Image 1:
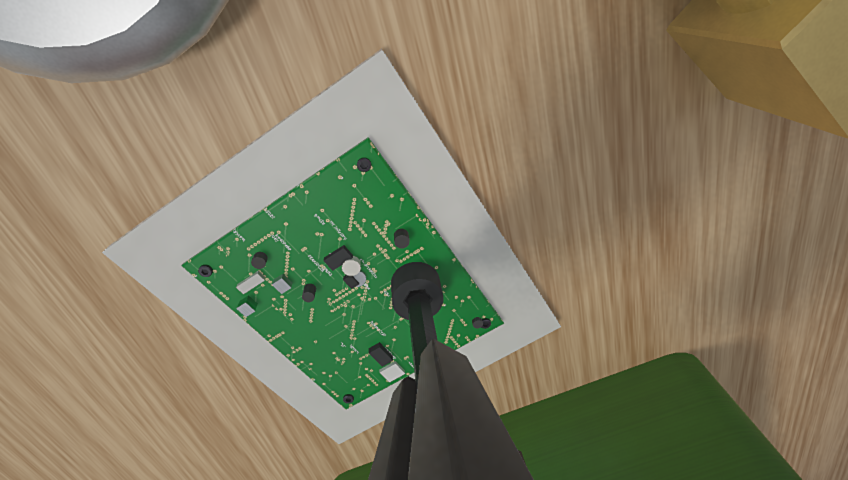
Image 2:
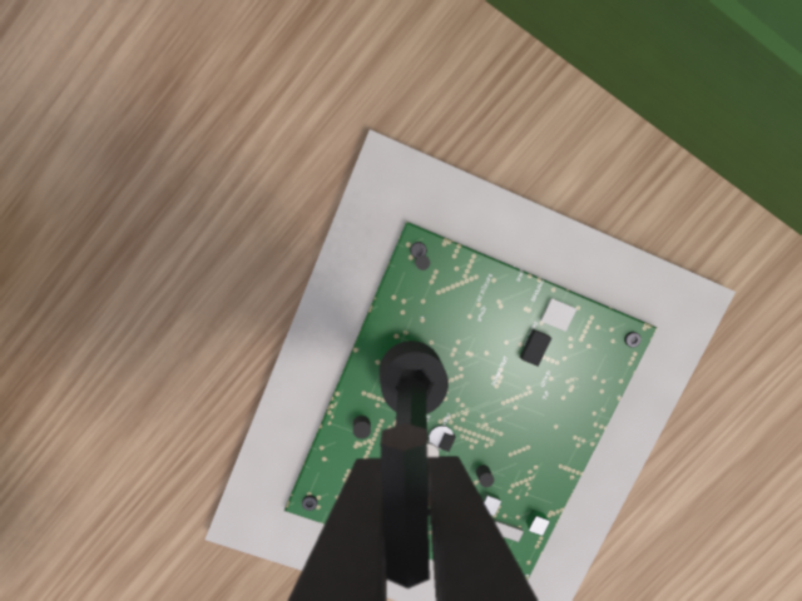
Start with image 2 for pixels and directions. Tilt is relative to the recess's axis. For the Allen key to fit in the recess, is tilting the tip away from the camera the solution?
Yes
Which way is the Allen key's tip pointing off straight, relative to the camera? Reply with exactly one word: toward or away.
toward
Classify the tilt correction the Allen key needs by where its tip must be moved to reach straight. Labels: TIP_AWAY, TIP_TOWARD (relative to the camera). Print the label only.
TIP_AWAY
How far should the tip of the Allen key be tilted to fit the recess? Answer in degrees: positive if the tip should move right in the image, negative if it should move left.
-7.3°
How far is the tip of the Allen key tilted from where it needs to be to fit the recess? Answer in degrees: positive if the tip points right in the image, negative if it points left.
+7.3°
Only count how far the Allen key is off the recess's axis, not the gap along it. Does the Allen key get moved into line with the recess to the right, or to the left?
right
